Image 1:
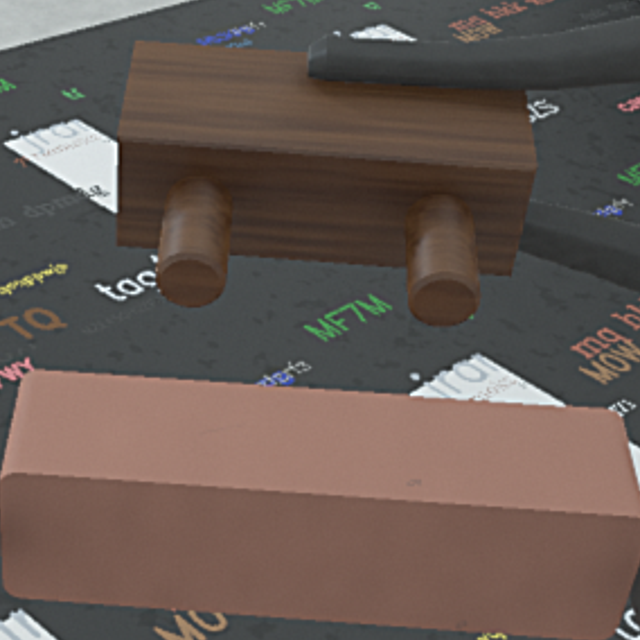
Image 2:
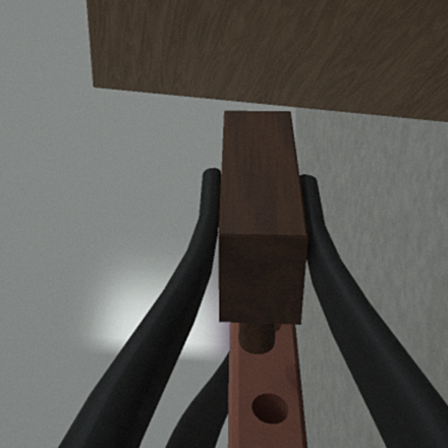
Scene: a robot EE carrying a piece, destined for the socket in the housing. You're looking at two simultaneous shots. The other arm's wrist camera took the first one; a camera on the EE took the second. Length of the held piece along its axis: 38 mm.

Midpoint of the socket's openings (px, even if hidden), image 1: [322, 447]
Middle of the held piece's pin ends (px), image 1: [316, 293]
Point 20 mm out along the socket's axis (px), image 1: [319, 331]
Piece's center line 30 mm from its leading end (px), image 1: [320, 141]
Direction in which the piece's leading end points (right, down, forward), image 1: [-0.10, 0.69, -0.71]
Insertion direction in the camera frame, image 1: [-0.08, 0.65, -0.76]
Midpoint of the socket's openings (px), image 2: [268, 361]
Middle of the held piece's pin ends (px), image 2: [255, 297]
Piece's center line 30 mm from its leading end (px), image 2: [258, 194]
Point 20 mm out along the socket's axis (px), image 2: [276, 302]
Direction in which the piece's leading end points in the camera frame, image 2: [0.03, 0.86, 0.51]
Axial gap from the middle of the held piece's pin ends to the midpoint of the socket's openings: 20.3 mm
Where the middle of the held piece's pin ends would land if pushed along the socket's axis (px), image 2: [248, 357]
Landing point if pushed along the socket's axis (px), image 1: [318, 409]
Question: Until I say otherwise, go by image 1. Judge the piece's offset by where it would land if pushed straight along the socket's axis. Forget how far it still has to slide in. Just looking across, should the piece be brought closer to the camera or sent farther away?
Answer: farther away
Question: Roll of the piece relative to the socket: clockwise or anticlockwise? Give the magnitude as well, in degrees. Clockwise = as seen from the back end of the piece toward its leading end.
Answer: 0 deg
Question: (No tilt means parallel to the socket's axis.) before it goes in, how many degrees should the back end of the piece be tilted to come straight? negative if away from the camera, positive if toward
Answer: -4°
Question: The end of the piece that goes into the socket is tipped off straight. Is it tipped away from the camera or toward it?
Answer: away
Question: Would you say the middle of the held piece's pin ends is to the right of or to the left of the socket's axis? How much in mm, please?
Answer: Left, 0.3 mm
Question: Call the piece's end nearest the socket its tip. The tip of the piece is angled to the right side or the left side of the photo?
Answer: It is angled to the left side.
